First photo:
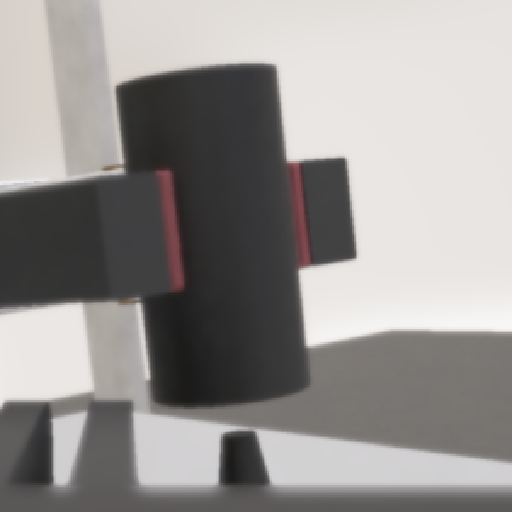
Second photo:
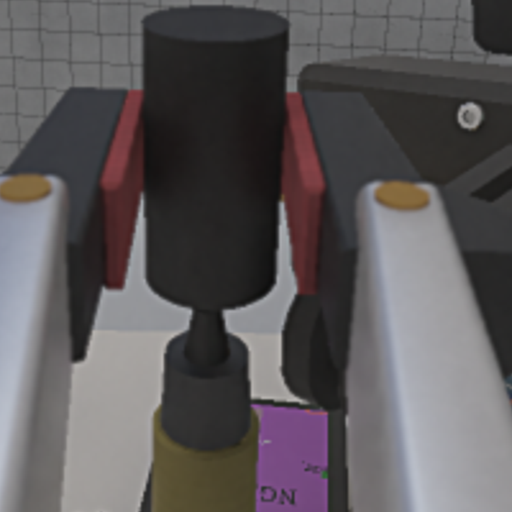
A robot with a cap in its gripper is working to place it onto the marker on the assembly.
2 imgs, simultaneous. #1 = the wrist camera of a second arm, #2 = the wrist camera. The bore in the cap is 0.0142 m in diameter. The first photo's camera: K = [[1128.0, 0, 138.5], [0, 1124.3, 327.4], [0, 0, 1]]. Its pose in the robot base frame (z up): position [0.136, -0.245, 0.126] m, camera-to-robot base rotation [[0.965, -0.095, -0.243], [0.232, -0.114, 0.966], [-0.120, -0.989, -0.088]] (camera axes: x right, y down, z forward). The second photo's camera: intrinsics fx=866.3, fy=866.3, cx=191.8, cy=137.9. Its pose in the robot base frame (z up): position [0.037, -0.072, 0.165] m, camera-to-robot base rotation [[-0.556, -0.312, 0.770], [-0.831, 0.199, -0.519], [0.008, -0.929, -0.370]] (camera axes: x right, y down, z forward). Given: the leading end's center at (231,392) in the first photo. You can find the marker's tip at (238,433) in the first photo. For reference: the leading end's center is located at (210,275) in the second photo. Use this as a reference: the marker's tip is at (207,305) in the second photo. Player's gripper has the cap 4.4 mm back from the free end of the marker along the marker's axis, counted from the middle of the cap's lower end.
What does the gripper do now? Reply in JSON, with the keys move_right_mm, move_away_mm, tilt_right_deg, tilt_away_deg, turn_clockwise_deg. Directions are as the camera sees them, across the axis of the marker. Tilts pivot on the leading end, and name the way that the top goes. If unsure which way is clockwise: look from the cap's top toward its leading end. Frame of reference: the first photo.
{"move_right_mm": 0.2, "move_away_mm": 0.2, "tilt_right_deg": 0, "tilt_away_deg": 0, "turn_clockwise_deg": 0}
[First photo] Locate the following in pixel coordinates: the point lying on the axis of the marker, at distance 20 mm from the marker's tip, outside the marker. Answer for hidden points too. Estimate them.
(217,247)
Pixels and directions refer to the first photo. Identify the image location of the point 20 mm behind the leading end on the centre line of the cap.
(210,205)
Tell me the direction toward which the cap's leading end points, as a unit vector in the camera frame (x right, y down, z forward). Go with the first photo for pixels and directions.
[0.12, 0.99, 0.09]
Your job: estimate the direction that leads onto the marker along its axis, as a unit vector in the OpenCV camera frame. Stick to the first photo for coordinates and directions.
[0.12, 0.99, 0.09]
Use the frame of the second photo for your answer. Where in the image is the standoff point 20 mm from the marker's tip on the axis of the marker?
(210,164)
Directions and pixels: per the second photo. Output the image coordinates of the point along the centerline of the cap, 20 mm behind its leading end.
(213,130)
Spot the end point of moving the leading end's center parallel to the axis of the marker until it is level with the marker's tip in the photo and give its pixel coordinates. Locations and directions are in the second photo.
(210,305)
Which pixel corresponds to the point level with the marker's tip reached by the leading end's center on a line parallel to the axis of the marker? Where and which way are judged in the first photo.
(236,433)
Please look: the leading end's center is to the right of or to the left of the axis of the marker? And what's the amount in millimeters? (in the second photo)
0 mm
